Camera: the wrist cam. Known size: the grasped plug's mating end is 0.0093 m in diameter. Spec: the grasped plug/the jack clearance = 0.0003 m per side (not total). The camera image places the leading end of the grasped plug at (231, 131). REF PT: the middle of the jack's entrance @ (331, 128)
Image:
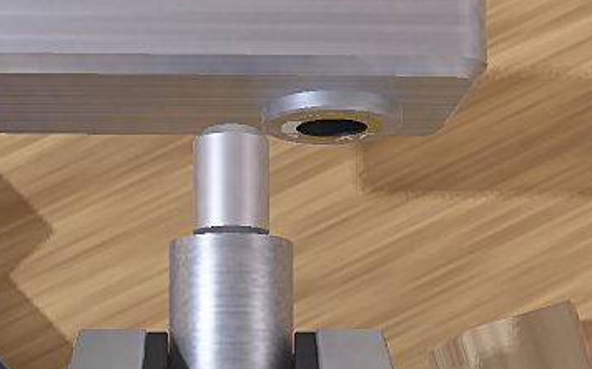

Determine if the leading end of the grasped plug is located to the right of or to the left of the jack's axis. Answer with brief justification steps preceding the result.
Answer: Leading end at (231, 131), jack at (331, 128)
Gap along the axis ≈ 5.3 mm
Pushed straight in, it lands at (231, 89)
Its miss has a component of 100.1 px left
Scale that way ≈ 7.67 px/mm
Offset = 100.1 / 7.67 = 13.1 mm
Answer: left
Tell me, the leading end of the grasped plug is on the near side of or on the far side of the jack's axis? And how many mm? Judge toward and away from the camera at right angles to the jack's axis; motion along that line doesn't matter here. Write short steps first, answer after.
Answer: Leading end at (231, 131), jack at (331, 128)
Gap along the axis ≈ 5.3 mm
Pushed straight in, it lands at (231, 89)
Its miss has a component of 39.2 px to the near side
Scale that way ≈ 2.13 px/mm
Offset = 39.2 / 2.13 = 18.4 mm
Answer: 18.4 mm to the near side
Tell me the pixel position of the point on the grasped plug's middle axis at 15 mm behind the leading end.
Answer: (231, 251)
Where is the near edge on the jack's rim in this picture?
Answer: (333, 118)
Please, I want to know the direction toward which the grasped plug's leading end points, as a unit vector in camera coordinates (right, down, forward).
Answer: [0.00, -0.99, 0.13]
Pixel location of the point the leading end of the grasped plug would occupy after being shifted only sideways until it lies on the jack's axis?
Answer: (332, 165)
